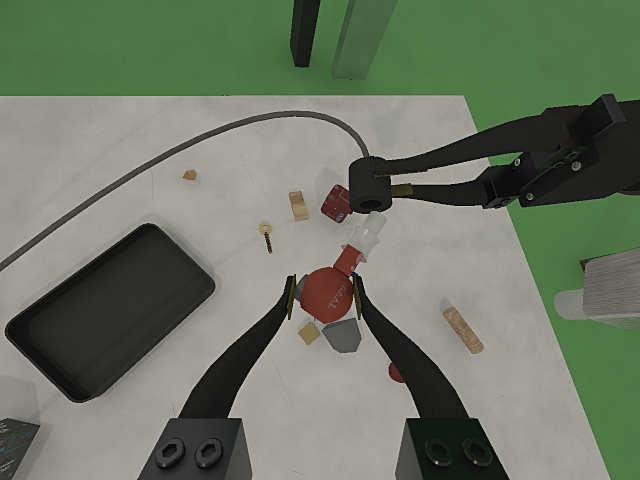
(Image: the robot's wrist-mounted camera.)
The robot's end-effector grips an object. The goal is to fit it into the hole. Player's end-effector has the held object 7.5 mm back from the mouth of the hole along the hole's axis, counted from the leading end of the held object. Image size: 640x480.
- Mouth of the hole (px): [370, 205]
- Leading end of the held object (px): [378, 216]
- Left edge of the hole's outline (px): [359, 206]
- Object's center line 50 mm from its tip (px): [329, 290]
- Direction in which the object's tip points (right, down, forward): [0.56, -0.81, 0.19]
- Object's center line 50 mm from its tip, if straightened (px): [383, 306]
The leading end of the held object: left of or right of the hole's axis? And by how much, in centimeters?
Right, 0.44 cm
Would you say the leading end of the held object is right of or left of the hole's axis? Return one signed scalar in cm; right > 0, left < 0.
0.44
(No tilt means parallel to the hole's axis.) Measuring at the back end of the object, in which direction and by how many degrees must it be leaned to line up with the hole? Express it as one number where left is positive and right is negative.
-34°
